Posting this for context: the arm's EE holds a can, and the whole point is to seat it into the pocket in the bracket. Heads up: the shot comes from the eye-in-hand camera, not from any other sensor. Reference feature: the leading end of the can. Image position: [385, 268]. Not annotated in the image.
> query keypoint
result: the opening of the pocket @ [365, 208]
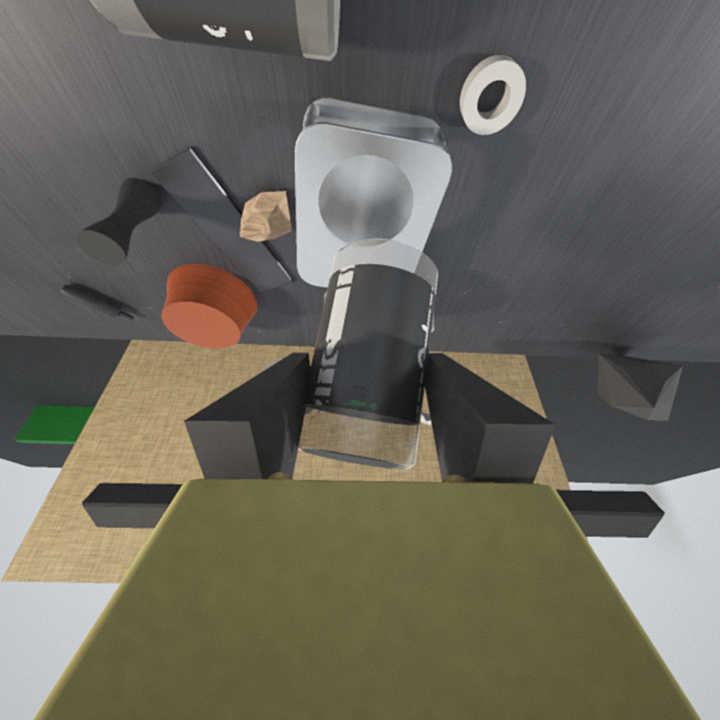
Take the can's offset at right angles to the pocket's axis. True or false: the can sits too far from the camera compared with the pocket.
False

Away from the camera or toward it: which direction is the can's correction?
Away from the camera.

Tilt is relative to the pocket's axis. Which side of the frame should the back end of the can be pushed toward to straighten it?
Right

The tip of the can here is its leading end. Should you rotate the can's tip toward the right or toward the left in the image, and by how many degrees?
Toward the left, 10°

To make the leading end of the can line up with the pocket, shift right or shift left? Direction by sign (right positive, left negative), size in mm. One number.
-8.7

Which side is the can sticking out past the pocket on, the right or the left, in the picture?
right

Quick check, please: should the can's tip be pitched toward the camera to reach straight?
No

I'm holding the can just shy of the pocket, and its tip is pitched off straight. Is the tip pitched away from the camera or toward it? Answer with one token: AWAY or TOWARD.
TOWARD
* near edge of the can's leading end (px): [383, 238]
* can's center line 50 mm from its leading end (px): [366, 383]
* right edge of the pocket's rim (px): [413, 206]
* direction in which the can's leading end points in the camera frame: [0.17, -0.96, 0.24]
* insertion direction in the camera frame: [0.02, -0.83, 0.56]
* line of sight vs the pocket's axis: 30 degrees
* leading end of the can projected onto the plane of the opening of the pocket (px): [382, 205]
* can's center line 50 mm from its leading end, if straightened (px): [389, 368]
